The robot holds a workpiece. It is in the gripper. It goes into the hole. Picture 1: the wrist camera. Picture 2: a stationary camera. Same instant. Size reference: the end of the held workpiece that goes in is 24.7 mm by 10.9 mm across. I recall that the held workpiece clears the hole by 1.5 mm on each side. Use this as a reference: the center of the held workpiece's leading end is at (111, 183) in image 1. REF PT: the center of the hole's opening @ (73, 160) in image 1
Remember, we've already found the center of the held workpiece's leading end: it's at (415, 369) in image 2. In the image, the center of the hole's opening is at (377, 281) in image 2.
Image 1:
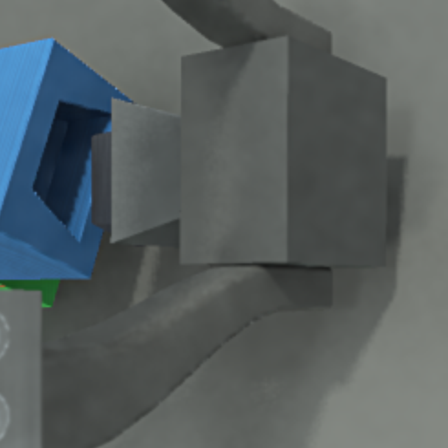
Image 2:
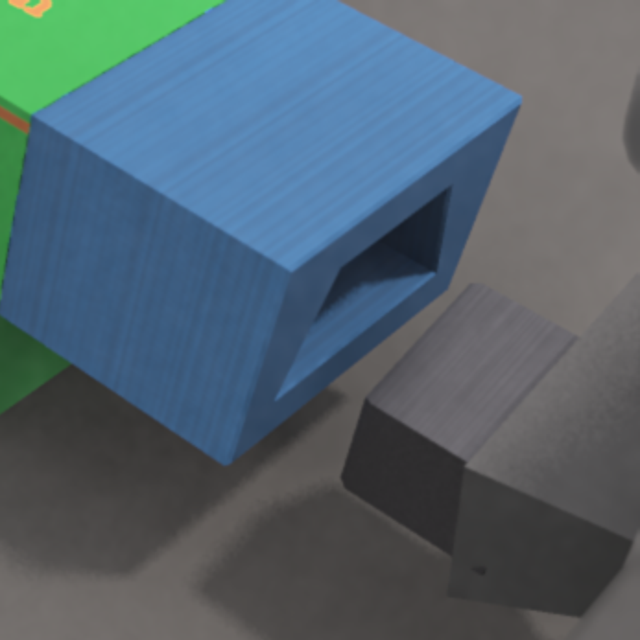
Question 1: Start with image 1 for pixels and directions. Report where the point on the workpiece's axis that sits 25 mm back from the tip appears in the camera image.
(207, 174)
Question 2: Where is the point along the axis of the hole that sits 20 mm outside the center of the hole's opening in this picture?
(148, 152)
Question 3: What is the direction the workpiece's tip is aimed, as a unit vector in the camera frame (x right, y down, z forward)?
[-0.84, 0.00, 0.54]
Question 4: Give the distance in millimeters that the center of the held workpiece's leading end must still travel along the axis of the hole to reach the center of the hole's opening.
8.1 mm
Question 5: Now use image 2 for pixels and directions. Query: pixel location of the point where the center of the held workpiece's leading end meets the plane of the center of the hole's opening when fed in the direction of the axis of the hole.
(346, 327)
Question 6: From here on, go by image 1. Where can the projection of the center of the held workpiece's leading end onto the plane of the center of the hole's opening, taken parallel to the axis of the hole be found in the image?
(82, 185)
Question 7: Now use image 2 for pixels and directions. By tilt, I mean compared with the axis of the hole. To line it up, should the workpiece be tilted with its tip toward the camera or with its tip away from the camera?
Tilt it 2° with its tip toward the camera.
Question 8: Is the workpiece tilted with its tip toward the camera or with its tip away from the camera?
It's tilted 2° with its tip away from the camera.
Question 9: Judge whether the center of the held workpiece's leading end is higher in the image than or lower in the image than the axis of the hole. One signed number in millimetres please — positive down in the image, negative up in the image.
5.3
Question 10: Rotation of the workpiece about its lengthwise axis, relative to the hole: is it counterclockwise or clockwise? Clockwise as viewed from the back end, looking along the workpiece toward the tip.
counterclockwise
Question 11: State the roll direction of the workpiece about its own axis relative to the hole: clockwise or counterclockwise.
counterclockwise
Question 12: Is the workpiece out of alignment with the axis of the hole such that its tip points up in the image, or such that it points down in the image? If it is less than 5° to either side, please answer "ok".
ok
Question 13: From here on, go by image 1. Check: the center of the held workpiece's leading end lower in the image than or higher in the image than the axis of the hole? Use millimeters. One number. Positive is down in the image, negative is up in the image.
5.1
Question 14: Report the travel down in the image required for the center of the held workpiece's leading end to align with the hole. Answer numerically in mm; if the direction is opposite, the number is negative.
-5.1
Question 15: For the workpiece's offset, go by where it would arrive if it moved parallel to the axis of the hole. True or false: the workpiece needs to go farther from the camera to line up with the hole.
False
